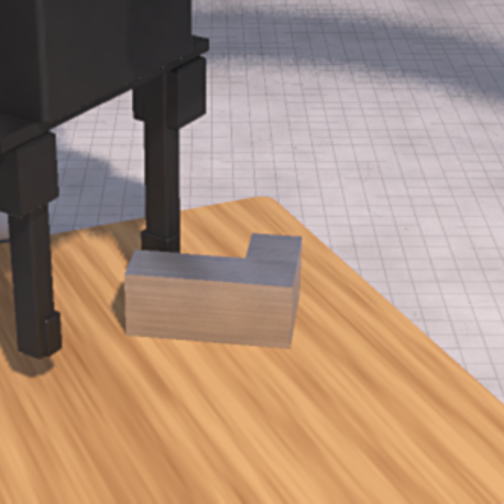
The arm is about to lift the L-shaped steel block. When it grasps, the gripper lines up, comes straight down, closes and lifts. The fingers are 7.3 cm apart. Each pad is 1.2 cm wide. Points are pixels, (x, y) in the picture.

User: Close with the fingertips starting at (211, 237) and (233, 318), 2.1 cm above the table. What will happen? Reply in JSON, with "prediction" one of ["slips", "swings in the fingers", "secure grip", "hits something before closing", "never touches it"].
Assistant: {"prediction": "secure grip"}
